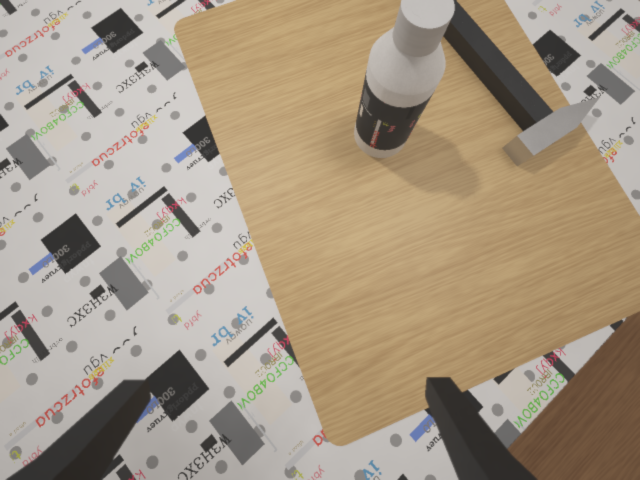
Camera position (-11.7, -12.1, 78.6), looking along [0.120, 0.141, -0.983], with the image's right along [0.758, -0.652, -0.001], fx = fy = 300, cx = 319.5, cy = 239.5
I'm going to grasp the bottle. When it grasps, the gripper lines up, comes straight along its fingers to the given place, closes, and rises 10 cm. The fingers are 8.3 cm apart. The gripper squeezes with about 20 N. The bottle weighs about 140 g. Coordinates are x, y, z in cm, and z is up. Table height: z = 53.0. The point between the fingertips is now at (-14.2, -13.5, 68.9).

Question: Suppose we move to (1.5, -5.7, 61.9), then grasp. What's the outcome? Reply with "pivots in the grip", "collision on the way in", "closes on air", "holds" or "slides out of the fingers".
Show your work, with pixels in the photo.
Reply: Open fingertips: (346, 80) and (477, 79)
Their height above the table: 8.9 cm
Way in: clear.
The fingers overlap it by 1.2 cm from their tips.
They meet a corner or a slope.
That's too steep for friction to hold.
Answer: slides out of the fingers

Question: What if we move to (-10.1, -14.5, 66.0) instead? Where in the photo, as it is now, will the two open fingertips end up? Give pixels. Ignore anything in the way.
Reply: (286, 317) and (489, 315)

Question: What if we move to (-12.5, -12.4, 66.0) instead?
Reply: (208, 315) and (411, 313)

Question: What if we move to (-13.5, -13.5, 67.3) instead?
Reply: (191, 361) and (423, 359)
